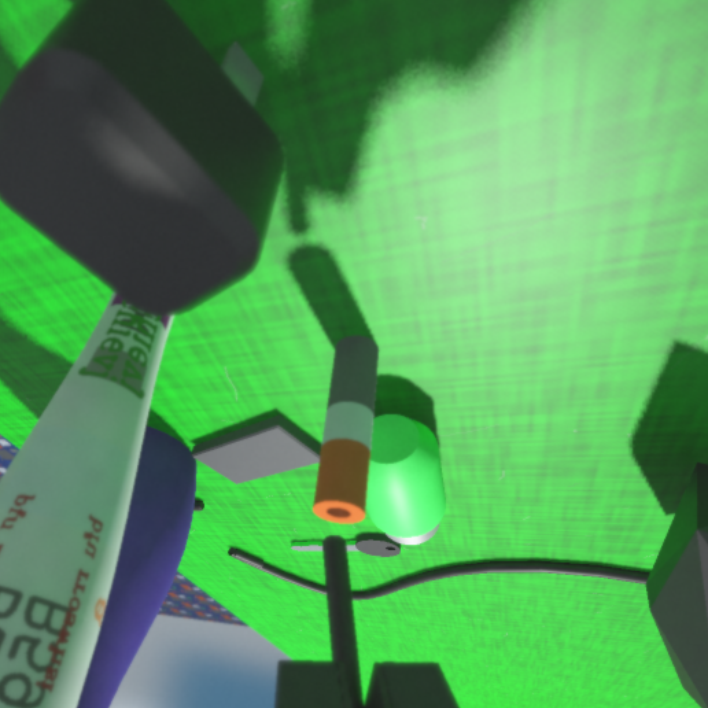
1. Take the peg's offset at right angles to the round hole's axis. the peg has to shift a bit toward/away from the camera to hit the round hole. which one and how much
away, 4 mm

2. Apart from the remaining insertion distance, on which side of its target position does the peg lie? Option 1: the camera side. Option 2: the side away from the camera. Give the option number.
1

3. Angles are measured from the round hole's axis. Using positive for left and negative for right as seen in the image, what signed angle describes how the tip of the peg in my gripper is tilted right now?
11°
